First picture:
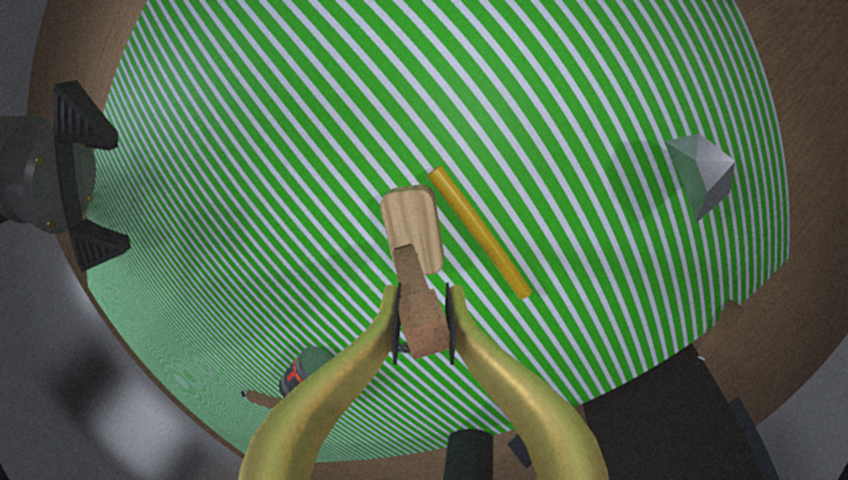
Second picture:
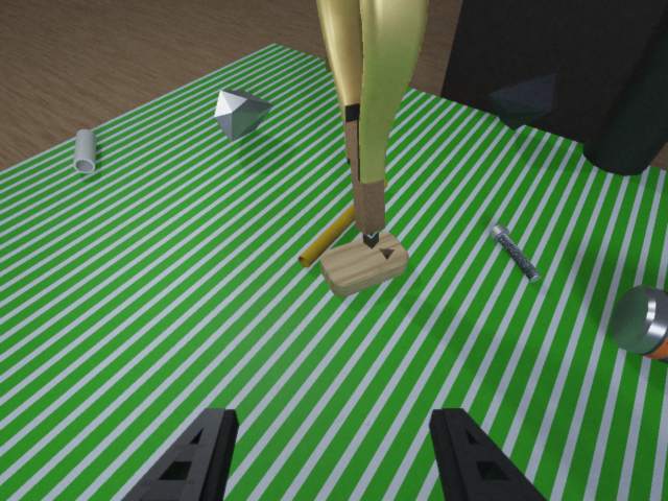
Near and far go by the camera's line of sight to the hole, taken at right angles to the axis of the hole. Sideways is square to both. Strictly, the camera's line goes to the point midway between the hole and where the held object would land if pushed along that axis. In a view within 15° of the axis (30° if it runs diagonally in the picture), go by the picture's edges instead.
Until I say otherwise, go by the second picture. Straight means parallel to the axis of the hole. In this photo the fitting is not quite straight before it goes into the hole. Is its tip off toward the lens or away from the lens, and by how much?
Toward the lens, 16°
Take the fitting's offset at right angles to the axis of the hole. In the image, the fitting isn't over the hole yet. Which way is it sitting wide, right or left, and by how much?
Left, 10.5 mm
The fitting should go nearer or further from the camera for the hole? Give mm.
Further, 7.0 mm.
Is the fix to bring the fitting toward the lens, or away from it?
Away from the lens, 7.0 mm.
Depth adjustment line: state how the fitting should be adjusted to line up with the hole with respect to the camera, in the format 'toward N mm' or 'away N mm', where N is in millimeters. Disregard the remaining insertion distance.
away 7.0 mm
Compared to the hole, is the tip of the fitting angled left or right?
Right.
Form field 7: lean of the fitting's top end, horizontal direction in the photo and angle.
Left, 10°
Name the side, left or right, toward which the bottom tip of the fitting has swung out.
right
